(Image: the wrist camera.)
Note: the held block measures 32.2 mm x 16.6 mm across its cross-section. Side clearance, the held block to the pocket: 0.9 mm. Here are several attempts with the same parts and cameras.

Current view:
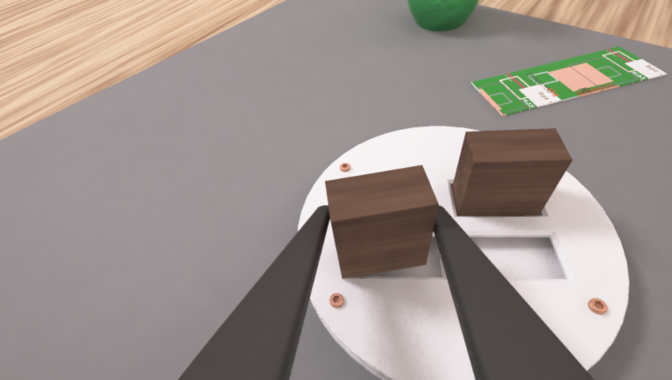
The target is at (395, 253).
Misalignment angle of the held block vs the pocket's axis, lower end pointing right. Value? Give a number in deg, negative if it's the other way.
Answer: 0

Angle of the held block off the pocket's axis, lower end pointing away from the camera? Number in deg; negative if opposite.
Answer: 0

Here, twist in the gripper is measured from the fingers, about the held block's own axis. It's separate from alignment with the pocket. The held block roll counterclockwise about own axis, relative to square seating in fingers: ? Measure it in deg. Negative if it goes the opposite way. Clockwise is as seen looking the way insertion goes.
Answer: 12

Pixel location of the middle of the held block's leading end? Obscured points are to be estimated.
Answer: (379, 253)

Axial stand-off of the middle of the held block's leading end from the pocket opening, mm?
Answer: 0.1 mm

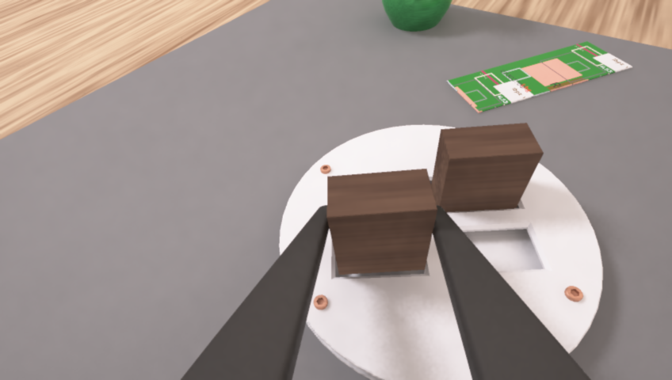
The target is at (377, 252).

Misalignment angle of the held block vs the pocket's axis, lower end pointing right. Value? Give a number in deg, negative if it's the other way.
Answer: 0

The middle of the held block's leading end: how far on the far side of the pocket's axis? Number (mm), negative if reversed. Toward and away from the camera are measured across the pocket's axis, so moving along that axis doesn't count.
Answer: -0.3

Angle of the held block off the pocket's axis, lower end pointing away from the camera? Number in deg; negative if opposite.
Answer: 0

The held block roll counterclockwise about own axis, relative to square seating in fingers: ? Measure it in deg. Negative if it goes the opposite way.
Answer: 5

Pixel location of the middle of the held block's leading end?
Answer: (379, 253)

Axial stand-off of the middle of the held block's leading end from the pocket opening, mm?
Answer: 0.2 mm

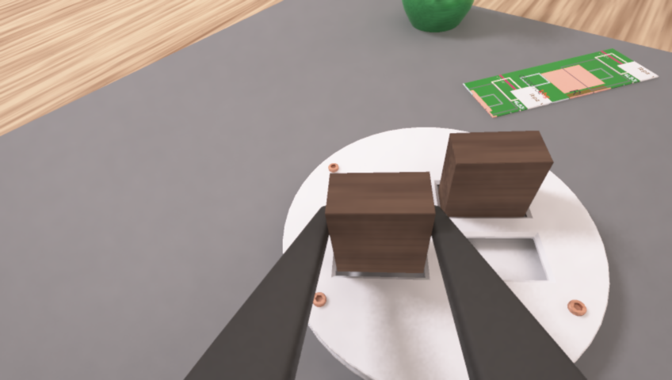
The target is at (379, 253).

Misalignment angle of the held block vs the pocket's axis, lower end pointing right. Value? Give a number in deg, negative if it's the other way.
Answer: 0

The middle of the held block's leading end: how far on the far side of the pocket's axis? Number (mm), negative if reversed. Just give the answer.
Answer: 0.0

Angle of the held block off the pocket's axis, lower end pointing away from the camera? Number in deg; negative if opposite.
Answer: 0

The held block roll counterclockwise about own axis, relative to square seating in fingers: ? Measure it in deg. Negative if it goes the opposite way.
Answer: 0

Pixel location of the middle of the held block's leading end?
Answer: (379, 253)

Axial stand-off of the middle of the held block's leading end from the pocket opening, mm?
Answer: 0.5 mm

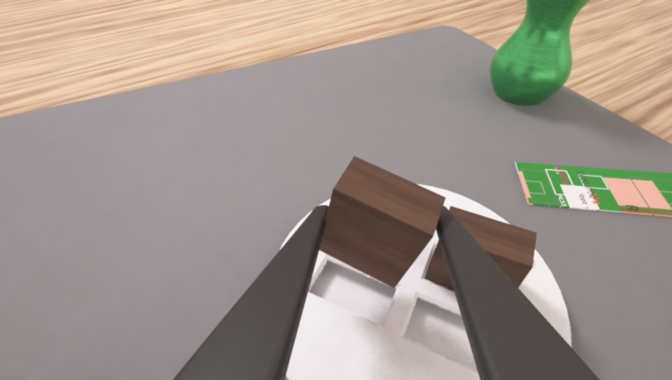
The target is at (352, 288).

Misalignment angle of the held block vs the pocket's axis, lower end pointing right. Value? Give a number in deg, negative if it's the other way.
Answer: -12

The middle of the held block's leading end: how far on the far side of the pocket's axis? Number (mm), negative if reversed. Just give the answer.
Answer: 4.2

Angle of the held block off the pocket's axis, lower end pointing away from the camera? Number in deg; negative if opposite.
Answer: 5

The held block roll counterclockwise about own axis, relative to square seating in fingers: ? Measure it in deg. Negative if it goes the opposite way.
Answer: -21

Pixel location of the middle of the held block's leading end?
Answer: (363, 251)

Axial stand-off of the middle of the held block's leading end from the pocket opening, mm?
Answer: 21.6 mm

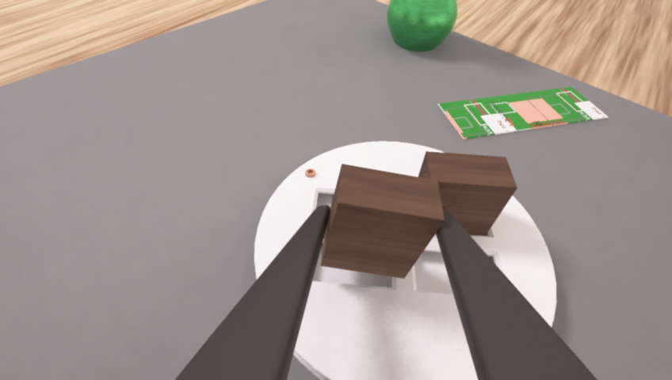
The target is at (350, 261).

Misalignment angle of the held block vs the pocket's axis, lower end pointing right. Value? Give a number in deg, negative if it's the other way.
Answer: -8

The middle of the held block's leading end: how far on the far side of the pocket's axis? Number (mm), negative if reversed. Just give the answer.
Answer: 1.0

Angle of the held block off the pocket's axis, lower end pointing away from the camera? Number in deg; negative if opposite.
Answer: -2

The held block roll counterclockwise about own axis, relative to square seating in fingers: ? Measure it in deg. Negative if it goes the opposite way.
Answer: 0

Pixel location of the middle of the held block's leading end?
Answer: (363, 253)

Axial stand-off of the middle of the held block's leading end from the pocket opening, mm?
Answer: 6.2 mm

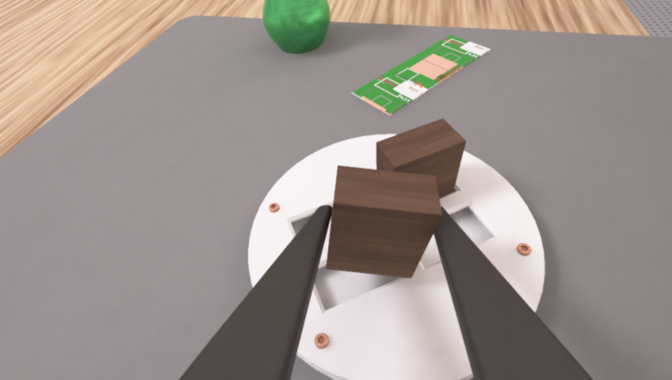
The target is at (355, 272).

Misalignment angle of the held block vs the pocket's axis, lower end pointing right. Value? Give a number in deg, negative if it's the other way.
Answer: -11

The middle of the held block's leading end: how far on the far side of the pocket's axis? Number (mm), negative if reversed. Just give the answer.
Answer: 2.6

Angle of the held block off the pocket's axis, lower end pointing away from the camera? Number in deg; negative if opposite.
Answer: -3

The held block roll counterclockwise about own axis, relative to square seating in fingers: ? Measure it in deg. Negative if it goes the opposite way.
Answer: 0

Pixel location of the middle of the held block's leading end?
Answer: (368, 255)

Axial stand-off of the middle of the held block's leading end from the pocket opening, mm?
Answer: 8.3 mm

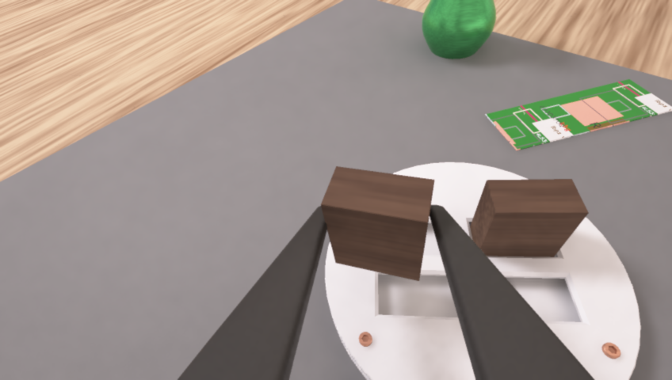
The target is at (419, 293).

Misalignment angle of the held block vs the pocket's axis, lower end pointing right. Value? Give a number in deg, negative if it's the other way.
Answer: 1

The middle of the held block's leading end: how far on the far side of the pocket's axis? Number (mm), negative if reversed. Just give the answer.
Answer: 5.5

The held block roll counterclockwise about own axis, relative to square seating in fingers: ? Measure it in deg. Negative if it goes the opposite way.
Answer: -13

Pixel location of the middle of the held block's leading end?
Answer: (380, 253)

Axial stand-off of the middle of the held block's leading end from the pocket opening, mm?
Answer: 19.4 mm

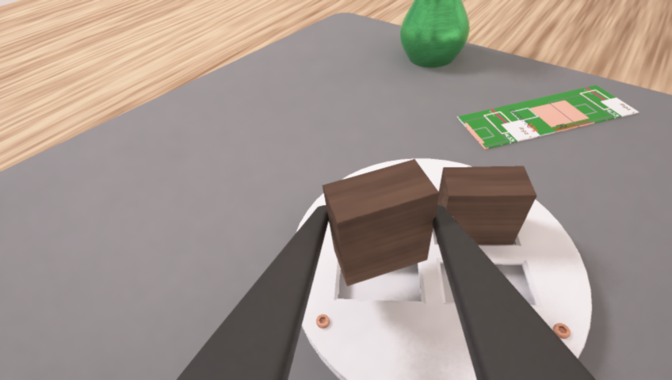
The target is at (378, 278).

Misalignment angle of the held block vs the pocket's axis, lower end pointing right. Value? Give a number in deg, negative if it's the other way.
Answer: 0

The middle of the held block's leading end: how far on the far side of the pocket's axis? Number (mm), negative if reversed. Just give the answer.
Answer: 0.8

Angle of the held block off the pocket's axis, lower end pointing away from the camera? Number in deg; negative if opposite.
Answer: 0

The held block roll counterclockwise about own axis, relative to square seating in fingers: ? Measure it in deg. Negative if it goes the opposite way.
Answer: 21

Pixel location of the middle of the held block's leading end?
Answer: (379, 255)

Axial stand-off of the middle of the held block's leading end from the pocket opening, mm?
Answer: 16.4 mm
